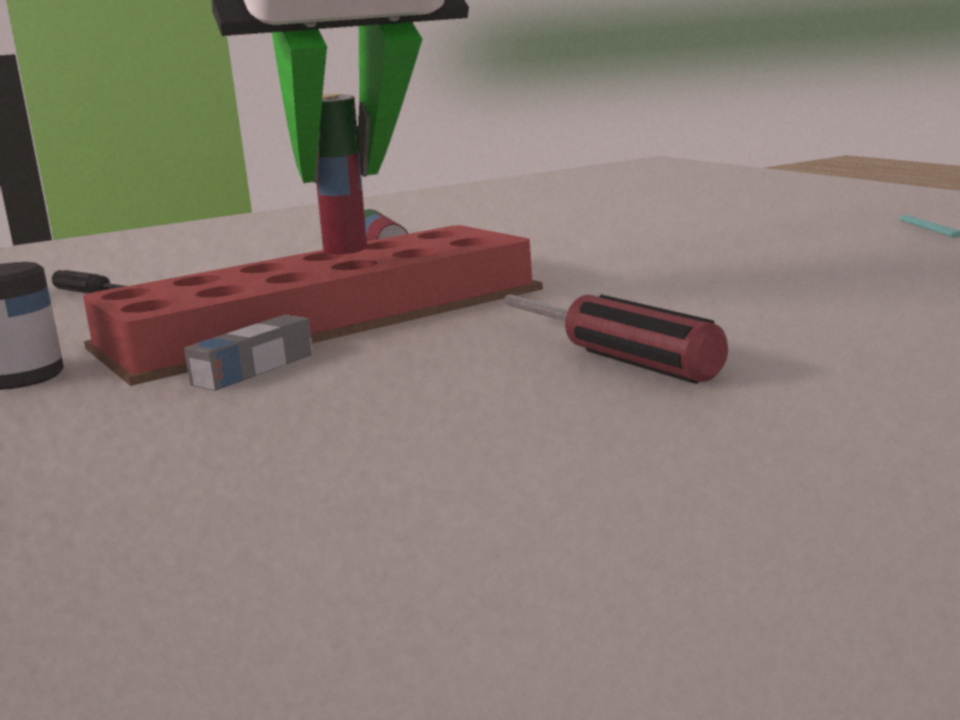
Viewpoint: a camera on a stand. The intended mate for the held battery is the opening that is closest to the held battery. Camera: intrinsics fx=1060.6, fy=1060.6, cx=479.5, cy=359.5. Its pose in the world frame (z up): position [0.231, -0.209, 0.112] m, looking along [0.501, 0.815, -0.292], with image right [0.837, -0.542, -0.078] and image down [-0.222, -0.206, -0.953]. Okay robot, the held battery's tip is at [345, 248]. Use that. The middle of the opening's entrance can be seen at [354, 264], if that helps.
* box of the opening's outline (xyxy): [330, 259, 377, 270]
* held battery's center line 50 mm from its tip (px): [335, 142]
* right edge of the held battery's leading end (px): [367, 246]
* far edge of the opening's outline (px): [353, 260]
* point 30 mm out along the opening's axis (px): [346, 202]
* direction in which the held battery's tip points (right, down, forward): [0.04, 0.92, 0.39]
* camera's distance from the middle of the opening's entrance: 51.2 cm
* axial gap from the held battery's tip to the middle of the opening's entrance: 9.0 mm
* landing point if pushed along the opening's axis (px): [347, 266]
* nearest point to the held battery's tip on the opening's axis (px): [352, 246]

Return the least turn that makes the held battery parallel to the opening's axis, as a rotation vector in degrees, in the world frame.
[-6, 1, 0]

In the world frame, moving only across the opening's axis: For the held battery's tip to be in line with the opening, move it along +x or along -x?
+x

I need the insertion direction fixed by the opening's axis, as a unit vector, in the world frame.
[0.00, 0.00, -1.00]

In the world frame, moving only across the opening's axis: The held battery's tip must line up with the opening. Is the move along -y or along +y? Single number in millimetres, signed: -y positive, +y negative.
-1.3

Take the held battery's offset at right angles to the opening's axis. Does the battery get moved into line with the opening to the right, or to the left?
right

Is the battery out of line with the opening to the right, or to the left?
left

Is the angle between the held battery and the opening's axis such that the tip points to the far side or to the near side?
far side

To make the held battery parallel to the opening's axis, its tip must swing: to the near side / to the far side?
near side

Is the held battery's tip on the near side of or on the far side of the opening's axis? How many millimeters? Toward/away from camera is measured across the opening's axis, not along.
Hard to tell from this view: probably between 6.0 mm to the near side and 5.0 mm to the far side. I'd look again from closer, or from another side.
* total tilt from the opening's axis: 6°
